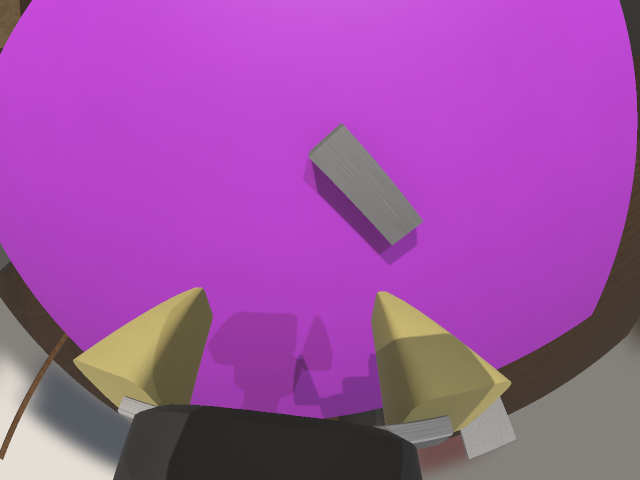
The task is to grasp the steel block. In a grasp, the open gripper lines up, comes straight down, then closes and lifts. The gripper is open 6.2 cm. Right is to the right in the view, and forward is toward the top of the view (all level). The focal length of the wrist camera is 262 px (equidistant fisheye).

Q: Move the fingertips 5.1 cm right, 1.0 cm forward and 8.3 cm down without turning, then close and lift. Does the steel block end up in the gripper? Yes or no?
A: No
